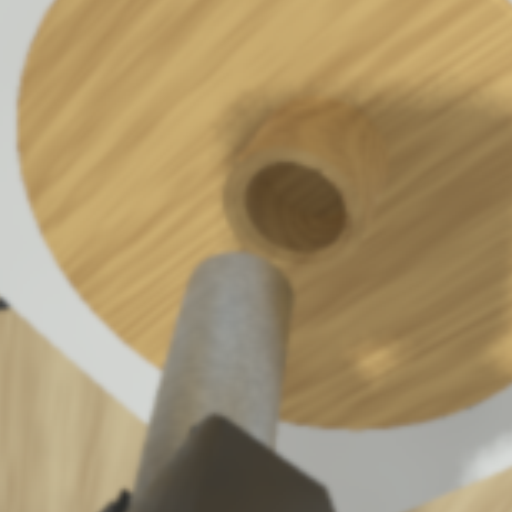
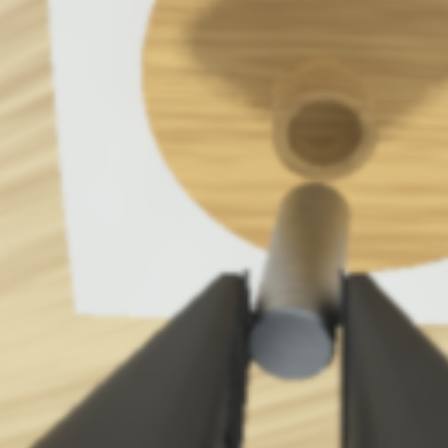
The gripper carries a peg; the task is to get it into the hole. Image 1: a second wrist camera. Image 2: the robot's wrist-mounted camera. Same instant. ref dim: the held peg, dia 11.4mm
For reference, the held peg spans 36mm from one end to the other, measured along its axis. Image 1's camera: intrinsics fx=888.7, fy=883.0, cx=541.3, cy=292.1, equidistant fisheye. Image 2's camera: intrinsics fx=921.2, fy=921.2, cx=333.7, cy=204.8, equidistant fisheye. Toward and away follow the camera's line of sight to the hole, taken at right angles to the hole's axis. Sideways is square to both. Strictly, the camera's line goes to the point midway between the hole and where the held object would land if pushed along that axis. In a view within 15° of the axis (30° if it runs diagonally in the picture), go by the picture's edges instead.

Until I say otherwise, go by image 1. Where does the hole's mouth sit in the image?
(292, 213)
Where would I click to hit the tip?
(240, 292)
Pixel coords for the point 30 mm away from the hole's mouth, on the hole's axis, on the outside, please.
(204, 380)
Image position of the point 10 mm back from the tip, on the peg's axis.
(226, 358)
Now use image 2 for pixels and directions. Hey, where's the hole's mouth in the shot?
(325, 137)
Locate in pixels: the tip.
(314, 213)
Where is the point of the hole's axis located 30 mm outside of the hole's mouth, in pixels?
(336, 244)
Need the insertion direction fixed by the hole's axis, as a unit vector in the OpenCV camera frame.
[-0.07, -0.58, 0.81]
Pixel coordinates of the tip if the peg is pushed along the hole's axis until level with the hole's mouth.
(309, 145)
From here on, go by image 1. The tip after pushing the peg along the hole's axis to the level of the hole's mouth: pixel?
(296, 192)
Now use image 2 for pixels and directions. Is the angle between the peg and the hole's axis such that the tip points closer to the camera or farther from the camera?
farther
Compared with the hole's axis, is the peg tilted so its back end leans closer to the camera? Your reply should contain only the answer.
yes
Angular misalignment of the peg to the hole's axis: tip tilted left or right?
right
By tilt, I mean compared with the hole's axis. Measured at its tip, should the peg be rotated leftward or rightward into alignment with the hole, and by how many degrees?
Leftward, 7°
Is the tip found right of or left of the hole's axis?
left
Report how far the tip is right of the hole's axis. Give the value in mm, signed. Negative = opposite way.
-3
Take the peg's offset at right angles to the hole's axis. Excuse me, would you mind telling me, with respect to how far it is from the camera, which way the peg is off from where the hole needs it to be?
Too far from the camera
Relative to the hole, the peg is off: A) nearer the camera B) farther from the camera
B
